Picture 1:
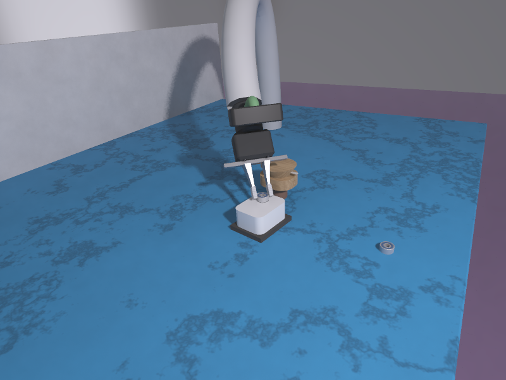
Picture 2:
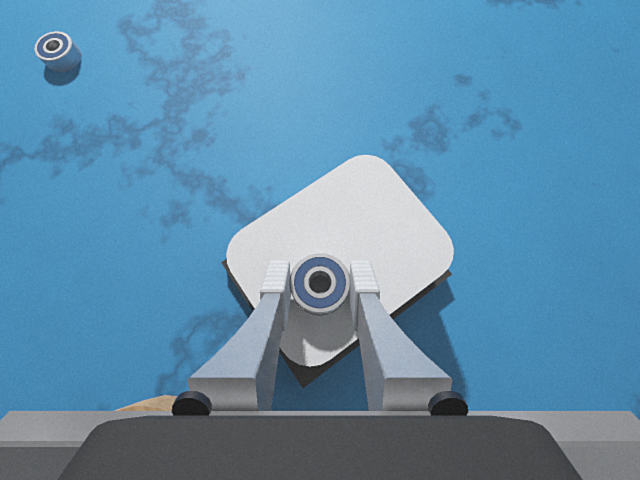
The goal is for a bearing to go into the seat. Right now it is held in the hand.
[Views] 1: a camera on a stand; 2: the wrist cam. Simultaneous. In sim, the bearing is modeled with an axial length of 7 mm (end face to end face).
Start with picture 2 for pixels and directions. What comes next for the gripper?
It's lined up and straight, so push it straight in.
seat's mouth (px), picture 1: (262, 199)
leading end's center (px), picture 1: (262, 199)
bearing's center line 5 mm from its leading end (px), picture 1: (262, 196)
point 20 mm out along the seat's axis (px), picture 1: (262, 187)
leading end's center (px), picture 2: (319, 285)
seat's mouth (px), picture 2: (319, 286)
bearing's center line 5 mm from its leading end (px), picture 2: (319, 283)
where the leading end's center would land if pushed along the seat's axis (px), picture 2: (319, 286)
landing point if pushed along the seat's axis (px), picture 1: (262, 199)
